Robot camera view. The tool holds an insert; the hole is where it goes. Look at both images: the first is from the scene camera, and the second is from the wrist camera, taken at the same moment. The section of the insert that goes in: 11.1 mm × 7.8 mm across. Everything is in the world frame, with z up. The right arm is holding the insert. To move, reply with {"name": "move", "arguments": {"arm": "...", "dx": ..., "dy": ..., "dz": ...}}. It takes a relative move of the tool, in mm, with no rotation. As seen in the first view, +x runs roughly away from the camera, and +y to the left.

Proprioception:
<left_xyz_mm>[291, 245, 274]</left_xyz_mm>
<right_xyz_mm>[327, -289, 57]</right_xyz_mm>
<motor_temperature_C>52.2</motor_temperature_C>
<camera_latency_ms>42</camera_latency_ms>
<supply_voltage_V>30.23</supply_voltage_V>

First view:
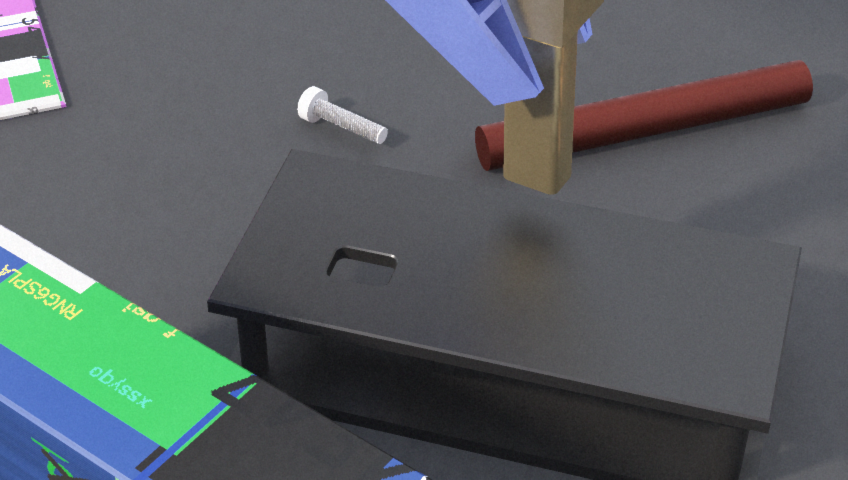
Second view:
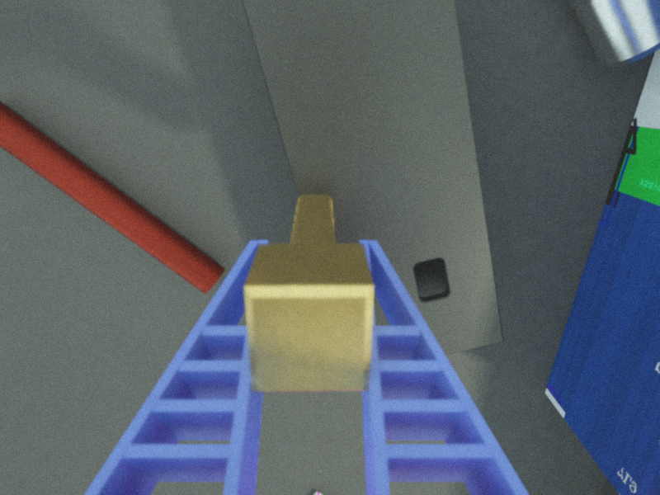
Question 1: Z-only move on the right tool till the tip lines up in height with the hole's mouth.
{"name": "move", "arguments": {"arm": "right", "dx": 0, "dy": 0, "dz": -7}}
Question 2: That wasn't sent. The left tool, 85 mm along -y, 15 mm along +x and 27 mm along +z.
{"name": "move", "arguments": {"arm": "left", "dx": 15, "dy": -85, "dz": 27}}
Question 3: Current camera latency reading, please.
42 ms
